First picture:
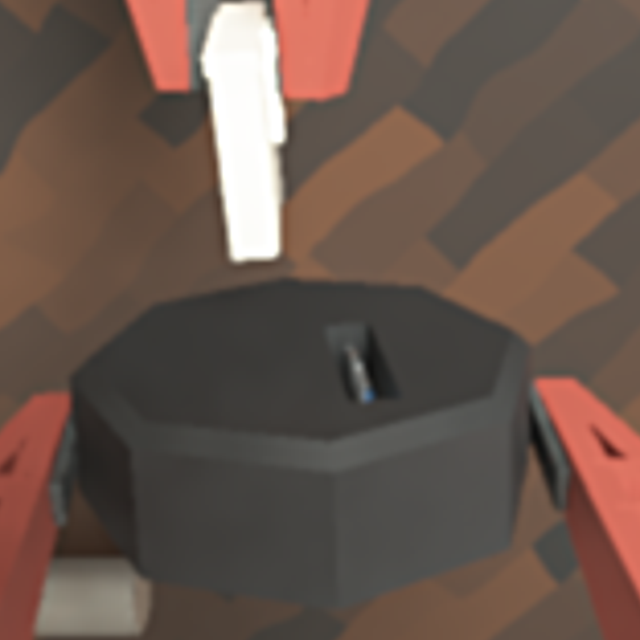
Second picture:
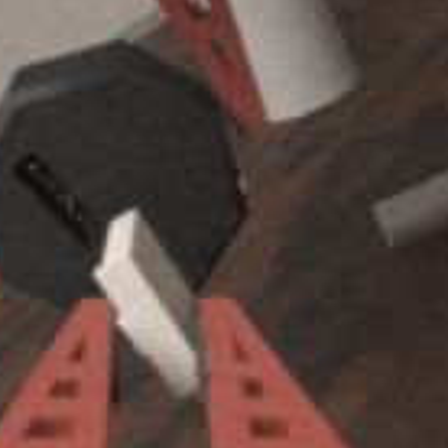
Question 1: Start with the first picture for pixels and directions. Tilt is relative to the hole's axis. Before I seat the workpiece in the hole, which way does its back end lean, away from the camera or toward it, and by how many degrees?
Toward the camera, by 9 degrees.
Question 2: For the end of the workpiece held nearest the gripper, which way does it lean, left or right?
left
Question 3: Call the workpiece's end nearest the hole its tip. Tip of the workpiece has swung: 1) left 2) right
2
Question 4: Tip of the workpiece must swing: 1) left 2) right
1
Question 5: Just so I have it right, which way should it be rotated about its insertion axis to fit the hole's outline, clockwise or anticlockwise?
Anticlockwise
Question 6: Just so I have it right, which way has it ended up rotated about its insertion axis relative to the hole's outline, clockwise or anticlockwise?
Clockwise
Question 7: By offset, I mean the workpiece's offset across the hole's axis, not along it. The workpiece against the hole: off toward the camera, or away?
away
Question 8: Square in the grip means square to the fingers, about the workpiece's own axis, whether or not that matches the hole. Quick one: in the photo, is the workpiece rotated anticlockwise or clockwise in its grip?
It's rotated anticlockwise in its grip.
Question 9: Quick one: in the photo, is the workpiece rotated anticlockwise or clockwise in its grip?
It's rotated anticlockwise in its grip.
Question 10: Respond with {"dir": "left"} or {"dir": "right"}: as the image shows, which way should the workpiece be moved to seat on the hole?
{"dir": "right"}
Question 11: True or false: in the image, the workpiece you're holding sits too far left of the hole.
True
